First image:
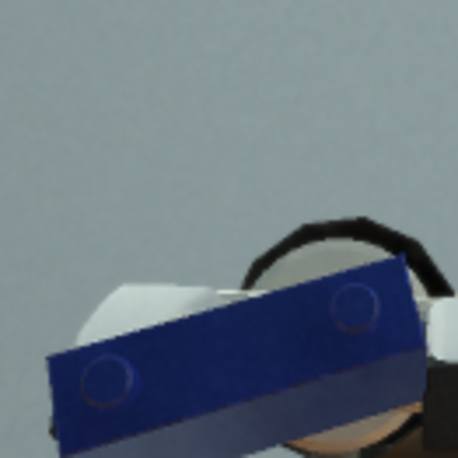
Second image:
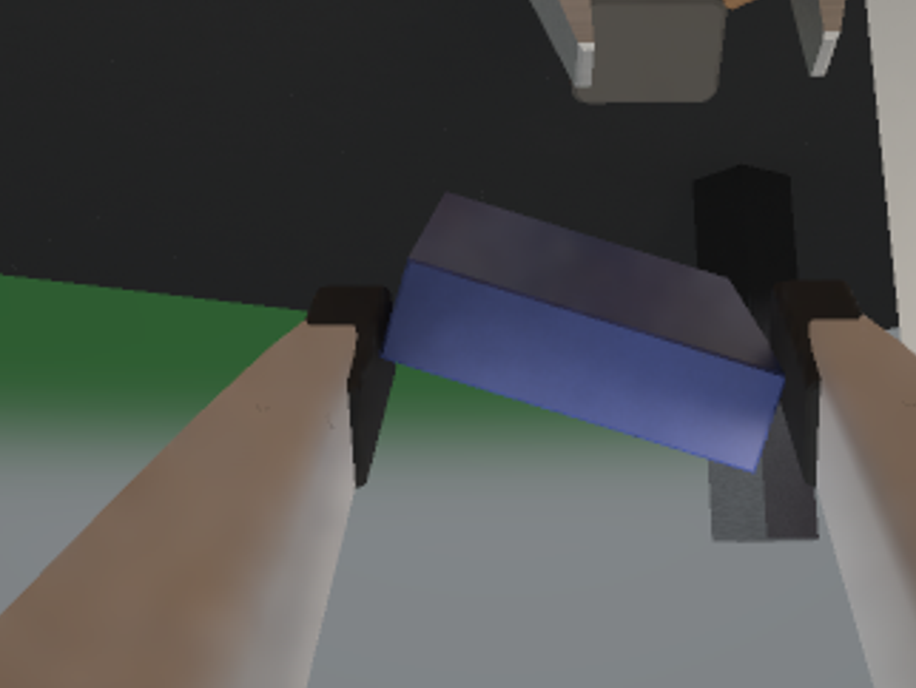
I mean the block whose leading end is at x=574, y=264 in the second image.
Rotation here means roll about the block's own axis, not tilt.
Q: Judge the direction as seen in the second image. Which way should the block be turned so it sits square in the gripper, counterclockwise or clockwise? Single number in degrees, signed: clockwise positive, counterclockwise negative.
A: -18

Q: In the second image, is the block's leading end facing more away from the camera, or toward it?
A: away
